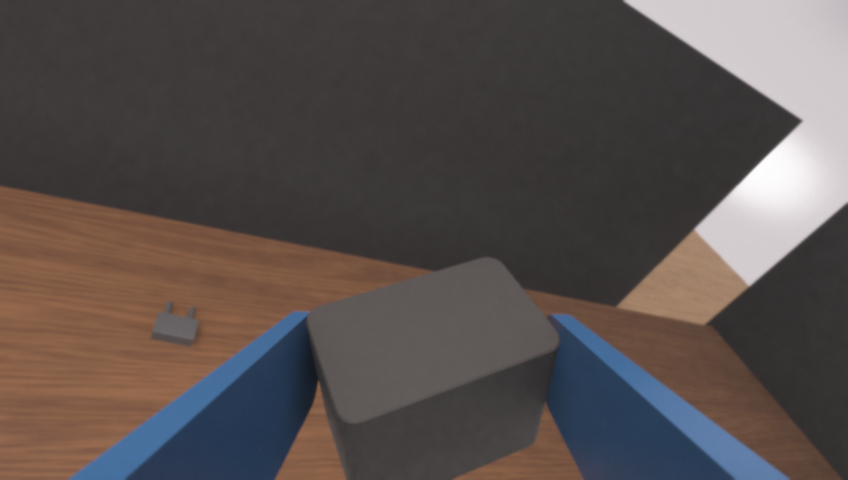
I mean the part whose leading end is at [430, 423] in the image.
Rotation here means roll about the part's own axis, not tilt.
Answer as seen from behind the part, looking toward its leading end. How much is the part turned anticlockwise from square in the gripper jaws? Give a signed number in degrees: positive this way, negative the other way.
24
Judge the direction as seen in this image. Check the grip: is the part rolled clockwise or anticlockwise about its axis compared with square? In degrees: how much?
anticlockwise, 24°
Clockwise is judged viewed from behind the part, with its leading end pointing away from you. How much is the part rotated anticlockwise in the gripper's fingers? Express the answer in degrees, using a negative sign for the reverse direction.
24
